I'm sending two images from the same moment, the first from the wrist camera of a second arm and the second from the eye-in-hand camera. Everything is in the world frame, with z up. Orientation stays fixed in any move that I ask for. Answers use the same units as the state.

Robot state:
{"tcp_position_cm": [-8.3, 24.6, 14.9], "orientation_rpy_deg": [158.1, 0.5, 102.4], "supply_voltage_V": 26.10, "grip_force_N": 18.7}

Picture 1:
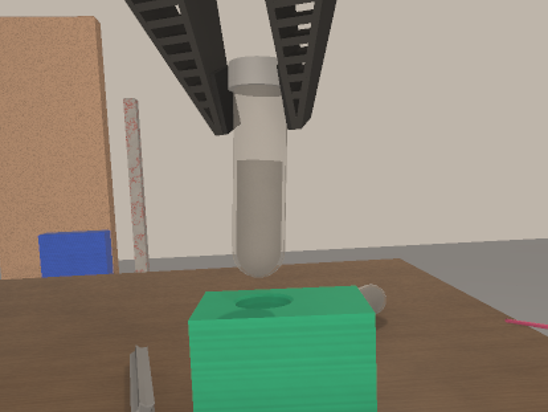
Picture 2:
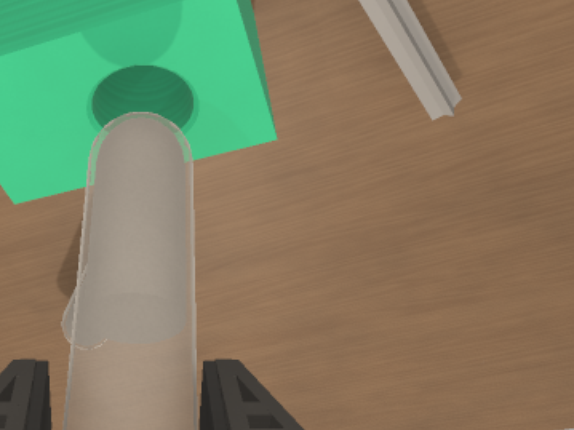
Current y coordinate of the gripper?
24.6
